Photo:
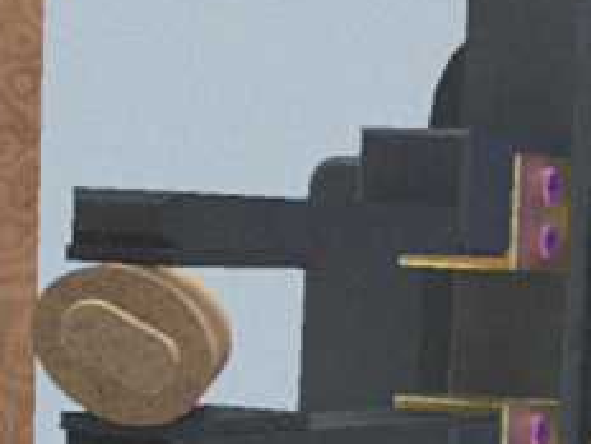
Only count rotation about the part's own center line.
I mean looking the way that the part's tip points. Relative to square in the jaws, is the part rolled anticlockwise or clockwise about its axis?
anticlockwise
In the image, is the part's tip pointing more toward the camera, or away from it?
toward
